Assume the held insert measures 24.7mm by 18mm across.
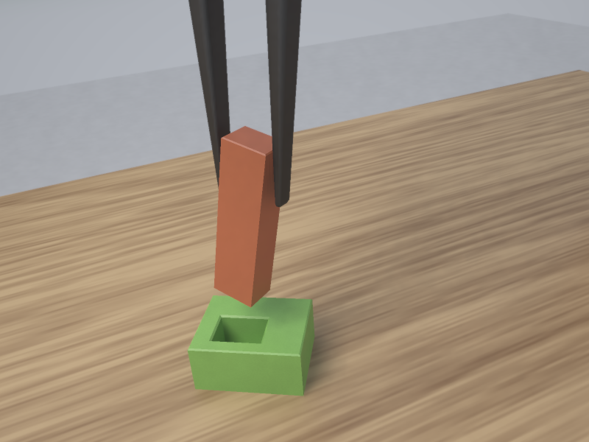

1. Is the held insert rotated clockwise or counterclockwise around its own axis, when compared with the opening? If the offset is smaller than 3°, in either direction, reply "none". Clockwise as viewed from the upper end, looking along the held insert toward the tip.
Clockwise
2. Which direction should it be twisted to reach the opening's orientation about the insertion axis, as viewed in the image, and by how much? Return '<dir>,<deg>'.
counterclockwise,23
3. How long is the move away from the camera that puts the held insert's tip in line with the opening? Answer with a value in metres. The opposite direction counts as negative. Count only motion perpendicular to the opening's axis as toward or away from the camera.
-0.0061
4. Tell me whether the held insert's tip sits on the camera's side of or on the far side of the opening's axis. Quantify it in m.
0.0061 m to the far side
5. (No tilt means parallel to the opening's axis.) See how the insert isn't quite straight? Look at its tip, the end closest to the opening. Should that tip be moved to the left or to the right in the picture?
Right
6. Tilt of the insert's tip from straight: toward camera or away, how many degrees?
Away, 7°
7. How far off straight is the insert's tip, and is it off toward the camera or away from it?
7°, away from the camera
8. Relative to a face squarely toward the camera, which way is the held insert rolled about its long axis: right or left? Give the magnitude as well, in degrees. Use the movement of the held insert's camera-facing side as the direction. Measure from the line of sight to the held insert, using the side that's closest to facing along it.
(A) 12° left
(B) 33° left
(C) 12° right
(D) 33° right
B
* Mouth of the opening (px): [240, 328]
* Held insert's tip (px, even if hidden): [242, 289]
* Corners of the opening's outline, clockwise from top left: [221, 315], [268, 317], [260, 342], [211, 339]
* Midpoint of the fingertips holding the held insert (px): [253, 198]
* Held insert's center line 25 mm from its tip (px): [245, 253]
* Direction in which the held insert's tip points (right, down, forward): [-0.12, 0.82, 0.56]
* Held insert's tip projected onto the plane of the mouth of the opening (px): [246, 320]
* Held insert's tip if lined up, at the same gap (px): [235, 297]
